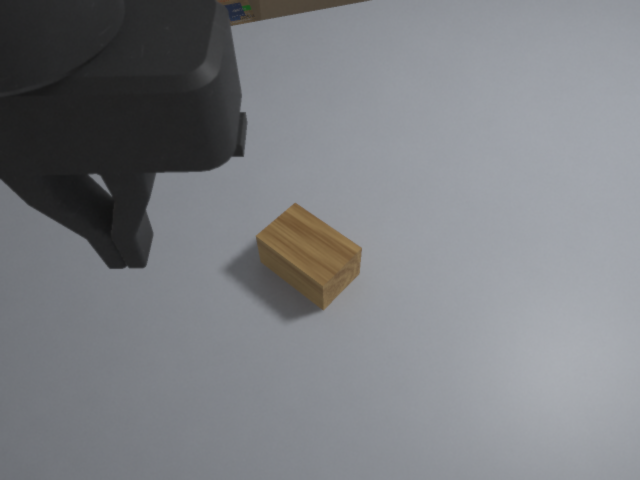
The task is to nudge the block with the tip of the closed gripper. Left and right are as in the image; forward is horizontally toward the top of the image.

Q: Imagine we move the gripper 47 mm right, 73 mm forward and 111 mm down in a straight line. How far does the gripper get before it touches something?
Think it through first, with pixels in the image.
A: Path of the gripper's tip: (131, 249) to (262, 255)
Height above the table: 133 mm to 22 mm
After 126 mm, a finger hits the block at (265, 242).
Answer: About 126 mm
